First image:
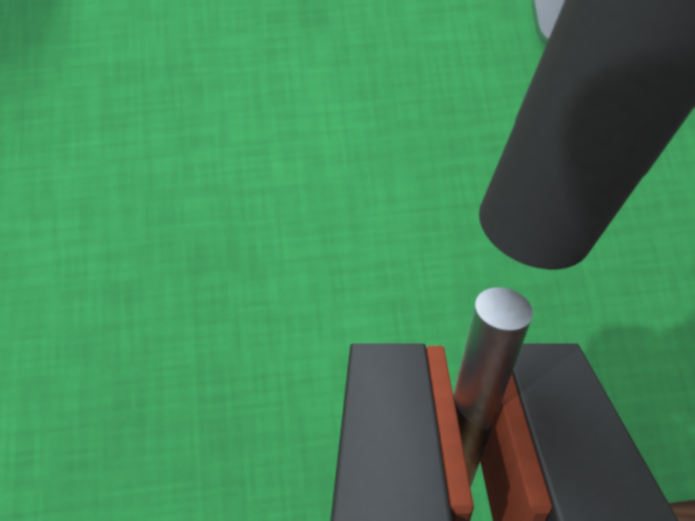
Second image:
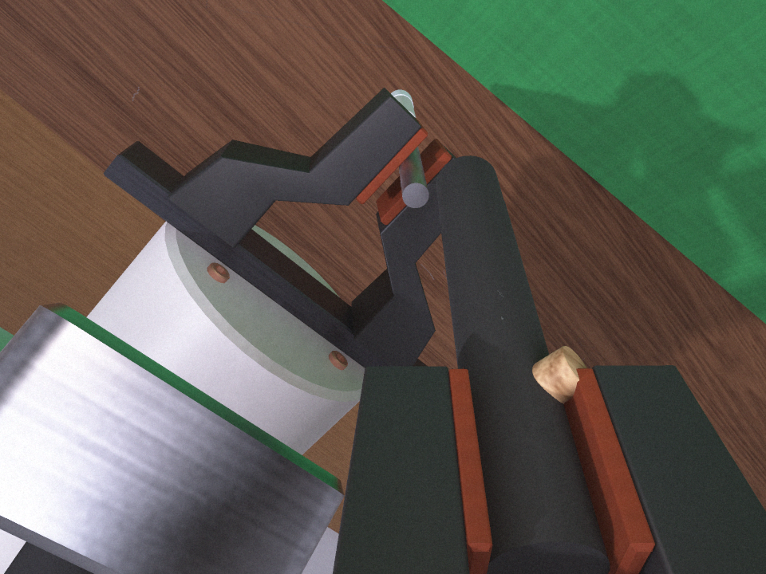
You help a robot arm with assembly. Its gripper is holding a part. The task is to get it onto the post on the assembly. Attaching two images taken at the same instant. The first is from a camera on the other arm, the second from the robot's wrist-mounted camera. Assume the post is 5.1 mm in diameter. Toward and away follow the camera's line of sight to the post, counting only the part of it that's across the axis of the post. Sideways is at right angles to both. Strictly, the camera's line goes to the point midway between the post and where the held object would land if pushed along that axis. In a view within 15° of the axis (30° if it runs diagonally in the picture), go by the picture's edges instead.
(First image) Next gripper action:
Tilt the part's back end 8° left and 5° farther from the camera, pivoting on its leading end. Shift the part 9.8 mm closer to the camera. Then guide it straight on.
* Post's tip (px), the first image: [504, 307]
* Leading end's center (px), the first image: [534, 226]
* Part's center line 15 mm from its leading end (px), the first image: [604, 99]
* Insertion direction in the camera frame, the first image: [0.00, 0.72, 0.69]
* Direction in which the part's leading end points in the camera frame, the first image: [-0.10, 0.62, 0.78]
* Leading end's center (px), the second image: [466, 182]
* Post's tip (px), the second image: [415, 195]
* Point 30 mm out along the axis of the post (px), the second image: [428, 268]
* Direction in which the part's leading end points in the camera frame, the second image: [0.01, -0.63, 0.77]
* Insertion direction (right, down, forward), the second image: [-0.01, -0.49, 0.87]
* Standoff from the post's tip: 2.3 mm
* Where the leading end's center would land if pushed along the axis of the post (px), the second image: [464, 178]
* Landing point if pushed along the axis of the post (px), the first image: [528, 243]
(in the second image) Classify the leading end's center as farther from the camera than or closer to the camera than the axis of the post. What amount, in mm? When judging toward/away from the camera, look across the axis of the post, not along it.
0.5 mm closer
